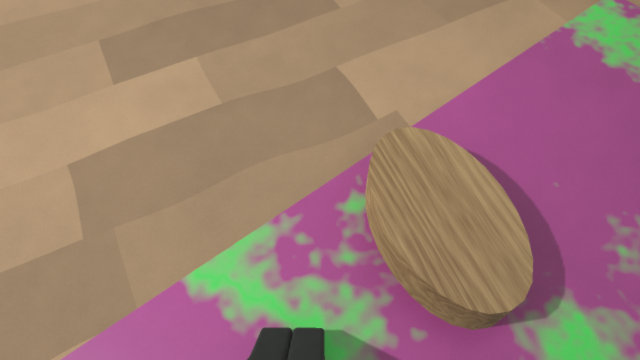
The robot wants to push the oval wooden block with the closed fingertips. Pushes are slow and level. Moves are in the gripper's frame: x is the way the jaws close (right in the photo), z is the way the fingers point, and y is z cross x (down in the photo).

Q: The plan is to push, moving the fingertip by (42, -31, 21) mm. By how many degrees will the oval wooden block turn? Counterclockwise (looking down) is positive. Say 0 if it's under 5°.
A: 0
